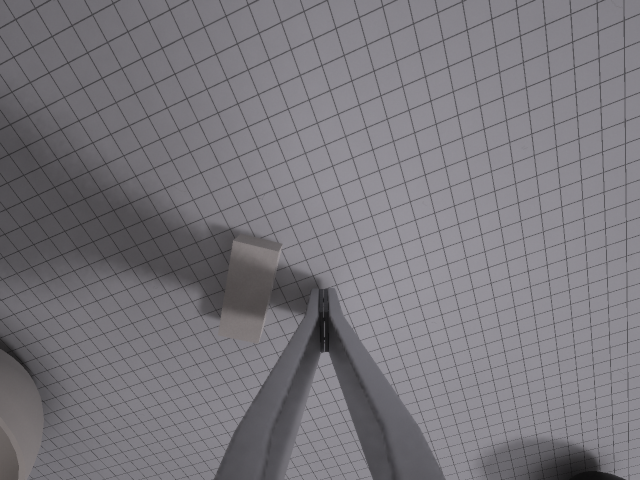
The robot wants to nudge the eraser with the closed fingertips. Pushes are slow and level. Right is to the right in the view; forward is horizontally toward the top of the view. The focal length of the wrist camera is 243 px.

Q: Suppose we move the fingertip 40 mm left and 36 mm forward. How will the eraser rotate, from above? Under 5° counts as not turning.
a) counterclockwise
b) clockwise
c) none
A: a
